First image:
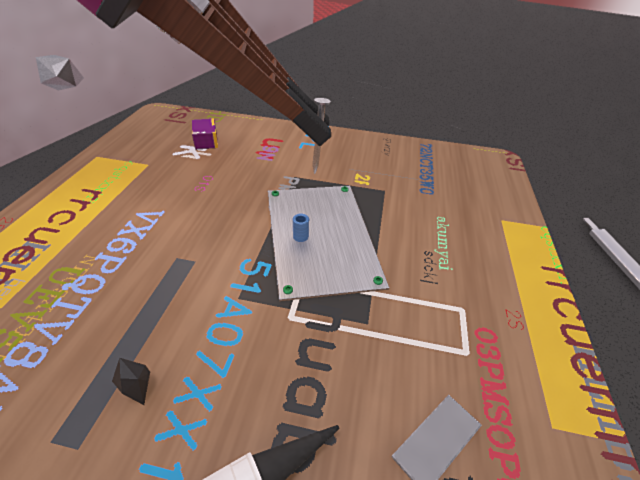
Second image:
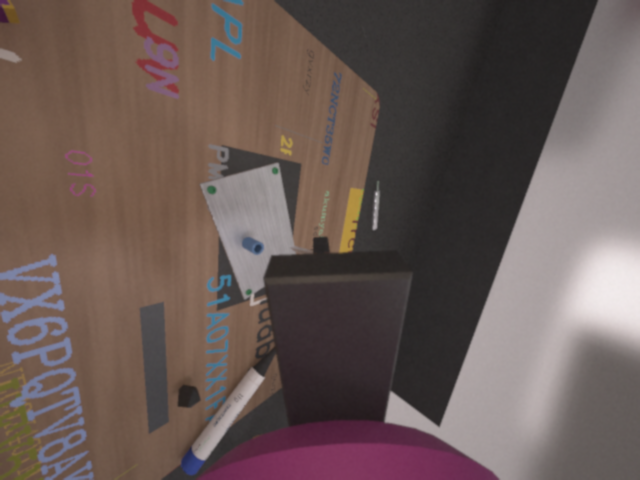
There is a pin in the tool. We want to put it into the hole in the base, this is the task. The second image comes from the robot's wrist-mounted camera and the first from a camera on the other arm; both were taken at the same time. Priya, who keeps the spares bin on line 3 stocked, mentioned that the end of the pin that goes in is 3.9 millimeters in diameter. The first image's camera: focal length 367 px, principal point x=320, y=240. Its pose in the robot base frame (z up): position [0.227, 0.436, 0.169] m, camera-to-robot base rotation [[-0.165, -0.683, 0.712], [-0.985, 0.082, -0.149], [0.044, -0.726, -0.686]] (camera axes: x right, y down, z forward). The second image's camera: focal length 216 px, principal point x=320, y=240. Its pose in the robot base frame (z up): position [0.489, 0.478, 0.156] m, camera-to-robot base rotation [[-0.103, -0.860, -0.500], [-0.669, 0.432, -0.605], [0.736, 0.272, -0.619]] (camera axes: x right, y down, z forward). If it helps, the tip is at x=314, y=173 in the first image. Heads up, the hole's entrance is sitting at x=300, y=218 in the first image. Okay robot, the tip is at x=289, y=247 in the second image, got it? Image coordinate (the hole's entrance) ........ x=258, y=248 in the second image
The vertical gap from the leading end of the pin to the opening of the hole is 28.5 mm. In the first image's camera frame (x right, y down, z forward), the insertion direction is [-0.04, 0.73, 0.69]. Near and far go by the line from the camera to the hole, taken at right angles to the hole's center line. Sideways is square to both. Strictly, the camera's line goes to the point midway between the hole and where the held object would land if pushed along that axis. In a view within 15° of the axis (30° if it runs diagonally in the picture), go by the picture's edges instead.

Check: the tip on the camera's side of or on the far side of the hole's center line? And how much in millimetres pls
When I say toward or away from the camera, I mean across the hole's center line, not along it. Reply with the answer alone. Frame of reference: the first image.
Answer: 8 mm to the far side

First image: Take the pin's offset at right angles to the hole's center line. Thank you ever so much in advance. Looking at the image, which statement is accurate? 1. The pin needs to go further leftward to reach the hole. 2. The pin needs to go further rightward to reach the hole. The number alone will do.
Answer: 1

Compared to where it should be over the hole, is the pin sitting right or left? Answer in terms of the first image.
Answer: right

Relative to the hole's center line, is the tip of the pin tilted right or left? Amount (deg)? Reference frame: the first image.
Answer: 4° left

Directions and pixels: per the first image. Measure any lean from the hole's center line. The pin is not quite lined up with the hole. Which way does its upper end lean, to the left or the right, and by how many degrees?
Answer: To the right, 4°

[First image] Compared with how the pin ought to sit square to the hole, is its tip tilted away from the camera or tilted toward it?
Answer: Toward it

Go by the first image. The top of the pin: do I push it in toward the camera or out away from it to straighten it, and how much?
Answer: In toward the camera, 5 degrees
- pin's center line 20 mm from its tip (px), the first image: x=318, y=142
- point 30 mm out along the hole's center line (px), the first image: x=301, y=178
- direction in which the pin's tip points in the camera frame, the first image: [-0.10, 0.78, 0.61]
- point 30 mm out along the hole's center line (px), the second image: x=282, y=261
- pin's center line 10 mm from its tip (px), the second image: x=299, y=250
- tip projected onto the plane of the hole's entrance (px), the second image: x=265, y=236
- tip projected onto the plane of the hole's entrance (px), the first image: x=313, y=211

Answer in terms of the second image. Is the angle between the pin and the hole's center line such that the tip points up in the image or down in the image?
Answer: down

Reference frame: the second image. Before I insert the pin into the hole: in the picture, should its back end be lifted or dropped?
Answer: Dropped
